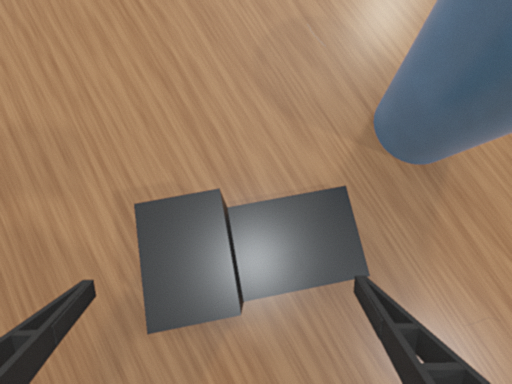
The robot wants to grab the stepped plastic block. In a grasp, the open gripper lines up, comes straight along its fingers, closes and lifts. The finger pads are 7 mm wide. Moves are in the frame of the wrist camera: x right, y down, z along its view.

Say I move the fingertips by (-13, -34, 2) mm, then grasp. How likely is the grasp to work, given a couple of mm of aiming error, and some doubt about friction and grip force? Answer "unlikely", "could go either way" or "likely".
likely

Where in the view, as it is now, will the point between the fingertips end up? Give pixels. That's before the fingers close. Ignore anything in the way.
(193, 196)

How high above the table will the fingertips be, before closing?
51 mm
